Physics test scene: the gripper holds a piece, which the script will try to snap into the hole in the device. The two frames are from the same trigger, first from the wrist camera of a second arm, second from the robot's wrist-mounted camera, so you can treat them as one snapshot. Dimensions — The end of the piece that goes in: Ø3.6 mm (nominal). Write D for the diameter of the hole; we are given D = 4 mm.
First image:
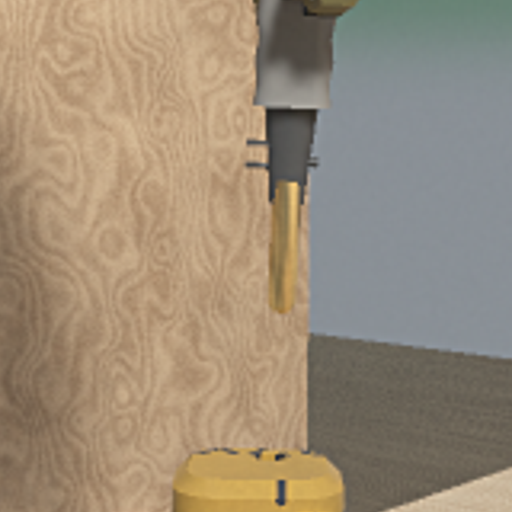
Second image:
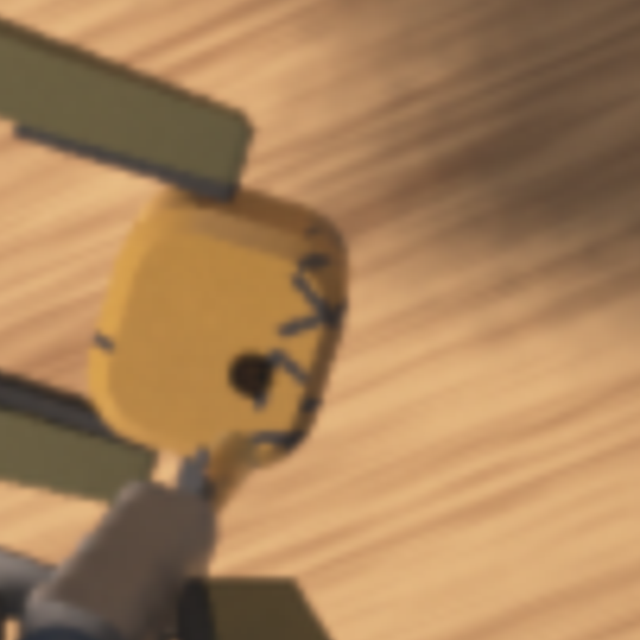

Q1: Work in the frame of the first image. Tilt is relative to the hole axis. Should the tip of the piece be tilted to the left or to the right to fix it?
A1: The tip should be tilted to the right.
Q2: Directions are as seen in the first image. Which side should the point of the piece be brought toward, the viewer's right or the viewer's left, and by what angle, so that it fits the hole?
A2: The viewer's right, 2°
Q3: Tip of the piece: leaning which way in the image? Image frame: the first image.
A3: Left
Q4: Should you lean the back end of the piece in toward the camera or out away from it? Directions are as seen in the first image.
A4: away
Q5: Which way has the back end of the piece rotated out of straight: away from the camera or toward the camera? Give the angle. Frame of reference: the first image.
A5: Toward the camera, 8°
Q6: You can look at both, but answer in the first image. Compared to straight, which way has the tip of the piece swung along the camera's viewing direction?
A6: Away from the camera
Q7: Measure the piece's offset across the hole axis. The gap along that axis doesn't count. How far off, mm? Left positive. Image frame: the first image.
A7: -1.0 mm
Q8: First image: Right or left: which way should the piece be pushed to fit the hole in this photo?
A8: It should be pushed to the left.
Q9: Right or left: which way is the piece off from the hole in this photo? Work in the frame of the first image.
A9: It's off to the right.
